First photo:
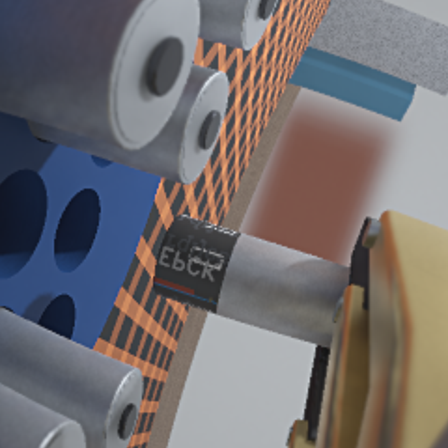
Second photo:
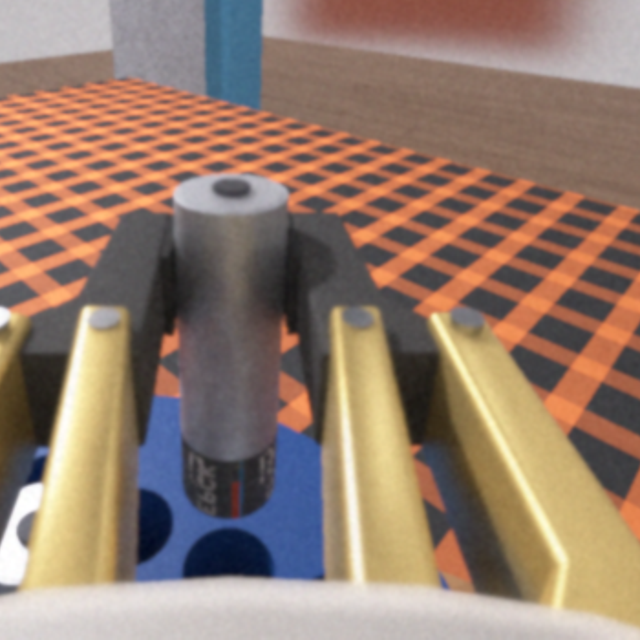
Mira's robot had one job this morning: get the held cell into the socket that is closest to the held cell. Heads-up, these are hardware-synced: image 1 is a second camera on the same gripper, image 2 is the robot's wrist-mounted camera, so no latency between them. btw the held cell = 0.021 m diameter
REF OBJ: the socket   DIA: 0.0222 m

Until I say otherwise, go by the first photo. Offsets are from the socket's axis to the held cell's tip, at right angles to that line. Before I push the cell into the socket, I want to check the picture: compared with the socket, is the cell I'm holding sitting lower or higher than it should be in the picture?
higher
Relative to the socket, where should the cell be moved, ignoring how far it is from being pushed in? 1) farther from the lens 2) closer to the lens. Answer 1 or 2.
2
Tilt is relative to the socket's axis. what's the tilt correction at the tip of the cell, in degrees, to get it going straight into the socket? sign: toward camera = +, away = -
-2°
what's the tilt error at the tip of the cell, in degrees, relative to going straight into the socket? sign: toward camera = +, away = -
+2°
